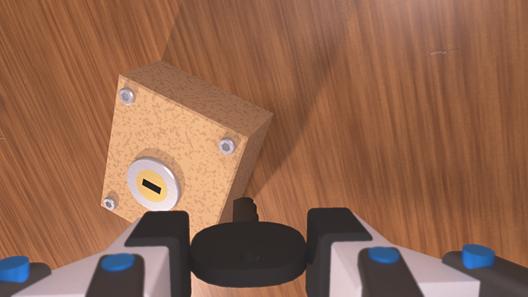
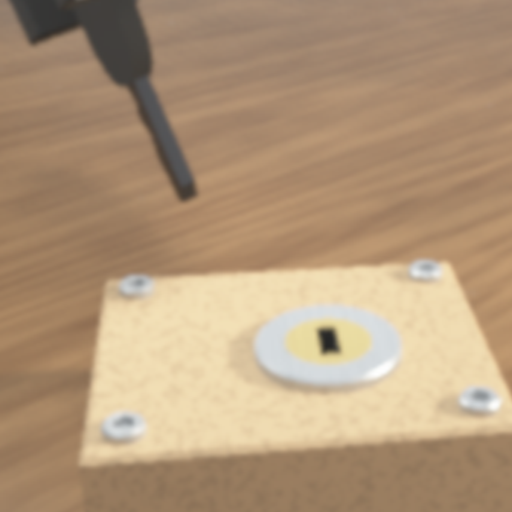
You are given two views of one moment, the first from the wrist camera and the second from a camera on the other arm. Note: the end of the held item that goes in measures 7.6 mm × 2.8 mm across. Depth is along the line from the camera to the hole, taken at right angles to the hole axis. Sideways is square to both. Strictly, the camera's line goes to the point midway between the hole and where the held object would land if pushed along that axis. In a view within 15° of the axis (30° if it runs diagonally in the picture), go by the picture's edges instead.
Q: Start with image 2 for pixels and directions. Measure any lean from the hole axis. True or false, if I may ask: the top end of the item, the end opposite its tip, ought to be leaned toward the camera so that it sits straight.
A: True
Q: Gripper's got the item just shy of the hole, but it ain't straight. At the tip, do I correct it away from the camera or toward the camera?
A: Away
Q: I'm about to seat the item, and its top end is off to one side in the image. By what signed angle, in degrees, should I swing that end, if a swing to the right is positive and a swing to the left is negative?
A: 22°
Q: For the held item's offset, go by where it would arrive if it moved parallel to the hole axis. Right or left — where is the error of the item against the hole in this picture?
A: Left
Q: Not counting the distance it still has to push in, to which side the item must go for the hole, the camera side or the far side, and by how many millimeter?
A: To the camera side, 36.0 mm.
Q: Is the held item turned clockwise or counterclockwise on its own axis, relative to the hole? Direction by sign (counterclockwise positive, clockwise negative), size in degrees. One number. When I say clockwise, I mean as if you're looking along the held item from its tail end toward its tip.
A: +21
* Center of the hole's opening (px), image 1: (151, 186)
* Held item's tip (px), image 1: (245, 201)
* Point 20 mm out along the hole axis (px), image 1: (115, 214)
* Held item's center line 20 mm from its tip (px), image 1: (247, 224)
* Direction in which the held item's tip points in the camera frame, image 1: [-0.07, -0.18, 0.98]
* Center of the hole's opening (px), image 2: (328, 340)
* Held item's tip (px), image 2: (189, 199)
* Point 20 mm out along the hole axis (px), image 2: (329, 223)
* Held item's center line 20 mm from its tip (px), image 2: (142, 94)
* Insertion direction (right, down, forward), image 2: [-0.03, 0.90, 0.43]
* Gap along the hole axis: 8.3 mm
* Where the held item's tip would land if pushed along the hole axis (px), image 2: (191, 241)
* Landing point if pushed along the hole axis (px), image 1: (255, 188)
